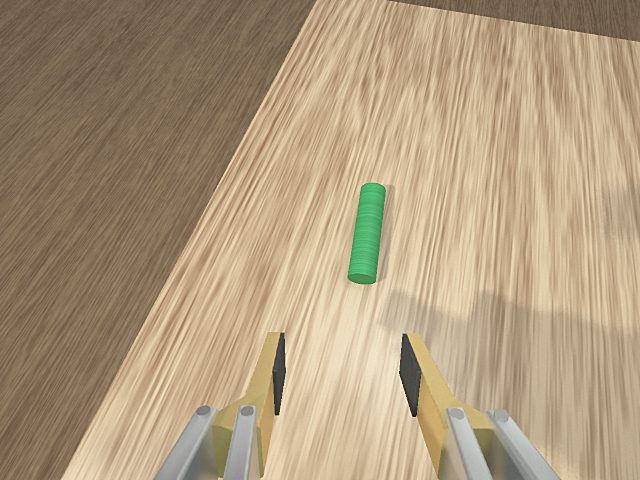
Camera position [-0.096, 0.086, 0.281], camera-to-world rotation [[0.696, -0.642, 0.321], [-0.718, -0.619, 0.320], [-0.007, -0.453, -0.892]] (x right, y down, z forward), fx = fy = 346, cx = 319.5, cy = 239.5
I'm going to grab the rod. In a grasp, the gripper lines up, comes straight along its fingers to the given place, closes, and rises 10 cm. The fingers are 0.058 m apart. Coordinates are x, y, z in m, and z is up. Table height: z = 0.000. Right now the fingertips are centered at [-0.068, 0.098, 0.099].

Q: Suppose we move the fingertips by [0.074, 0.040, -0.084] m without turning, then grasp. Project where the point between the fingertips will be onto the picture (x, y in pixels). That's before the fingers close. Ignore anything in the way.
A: [362, 267]

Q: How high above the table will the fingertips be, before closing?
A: 0.015 m

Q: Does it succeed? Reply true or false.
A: true

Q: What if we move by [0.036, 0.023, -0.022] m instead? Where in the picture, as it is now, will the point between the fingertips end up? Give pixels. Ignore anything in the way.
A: [352, 289]

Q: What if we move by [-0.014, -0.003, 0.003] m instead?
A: [329, 378]

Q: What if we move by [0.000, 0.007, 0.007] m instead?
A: [333, 341]

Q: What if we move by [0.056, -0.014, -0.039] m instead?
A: [414, 313]
